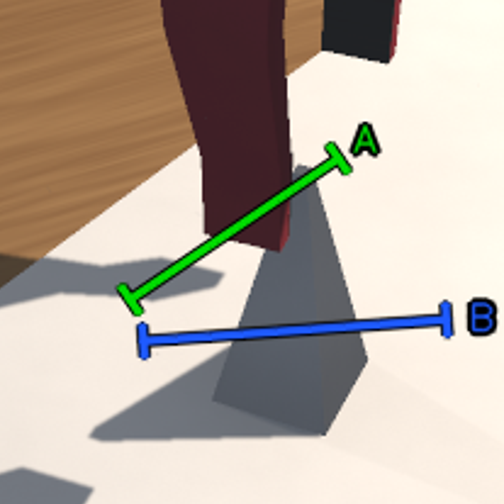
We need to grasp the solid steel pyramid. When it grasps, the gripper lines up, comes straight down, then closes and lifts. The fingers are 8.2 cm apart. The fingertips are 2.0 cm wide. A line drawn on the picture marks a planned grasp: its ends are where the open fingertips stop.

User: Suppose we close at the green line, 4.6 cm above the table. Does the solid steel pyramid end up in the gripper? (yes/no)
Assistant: no
